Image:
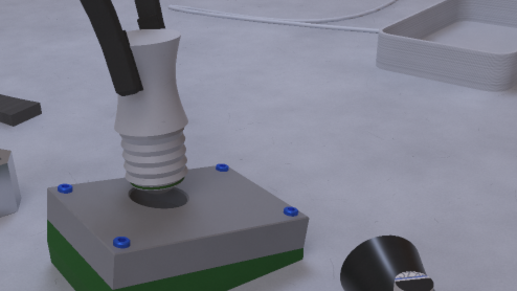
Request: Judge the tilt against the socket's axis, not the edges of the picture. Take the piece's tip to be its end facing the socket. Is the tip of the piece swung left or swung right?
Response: It's swung right.
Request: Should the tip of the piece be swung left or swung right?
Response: It should be swung left.
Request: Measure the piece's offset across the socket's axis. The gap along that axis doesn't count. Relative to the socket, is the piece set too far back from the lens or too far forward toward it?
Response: Too far back from the lens, 4 mm.
